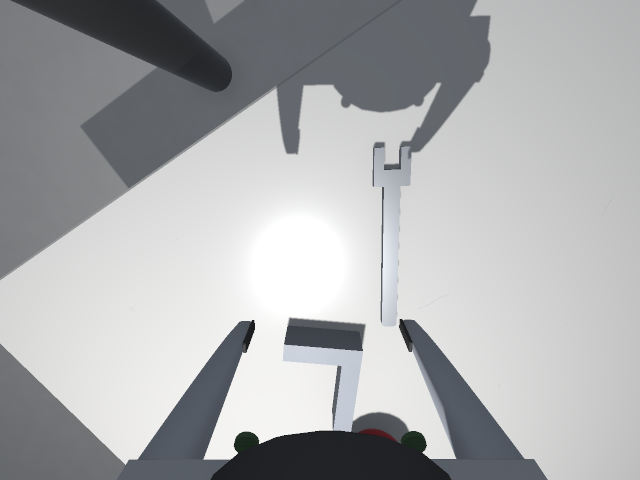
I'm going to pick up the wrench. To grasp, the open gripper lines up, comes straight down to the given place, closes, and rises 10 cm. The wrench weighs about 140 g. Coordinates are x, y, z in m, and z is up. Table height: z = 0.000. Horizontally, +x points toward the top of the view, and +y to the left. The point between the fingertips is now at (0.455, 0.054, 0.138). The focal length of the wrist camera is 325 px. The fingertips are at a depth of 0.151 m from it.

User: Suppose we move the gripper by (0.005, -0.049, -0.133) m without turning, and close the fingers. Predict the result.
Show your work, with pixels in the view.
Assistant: Open fingertips: (343, 235) and (421, 234)
Their height above the table: 0.004 m
Way in: clear.
The fingers overlap it by 0.003 m from their tips.
Width at the pads: 0.013 m
Once gripped, the pads press on it head-on.
Weight: about 140 g
Center of mass: (390, 234), 0.000 m horizontally from the middle of where it's gripped
The pads can hold that.
Answer: It's held firmly, and lifts cleanly.

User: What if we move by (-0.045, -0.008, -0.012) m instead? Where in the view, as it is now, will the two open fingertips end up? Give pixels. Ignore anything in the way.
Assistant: (279, 385) and (404, 385)

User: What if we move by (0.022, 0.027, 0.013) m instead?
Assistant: (181, 293) and (344, 291)

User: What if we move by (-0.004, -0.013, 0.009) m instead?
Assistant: (280, 343) and (432, 342)

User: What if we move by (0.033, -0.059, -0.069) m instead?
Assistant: (366, 221) and (471, 220)

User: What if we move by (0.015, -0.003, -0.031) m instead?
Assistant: (271, 269) and (394, 267)

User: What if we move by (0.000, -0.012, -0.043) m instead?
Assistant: (290, 284) and (404, 283)

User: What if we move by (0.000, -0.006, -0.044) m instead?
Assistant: (280, 284) and (393, 283)

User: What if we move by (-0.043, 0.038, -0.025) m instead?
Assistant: (202, 366) and (317, 366)
